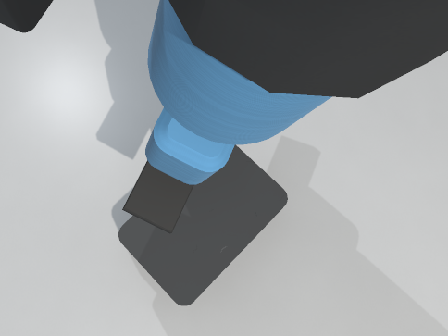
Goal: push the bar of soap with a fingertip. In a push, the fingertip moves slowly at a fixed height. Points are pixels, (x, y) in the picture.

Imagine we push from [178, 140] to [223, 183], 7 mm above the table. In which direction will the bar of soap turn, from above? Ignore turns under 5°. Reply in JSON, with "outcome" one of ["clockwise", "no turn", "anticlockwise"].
{"outcome": "clockwise"}
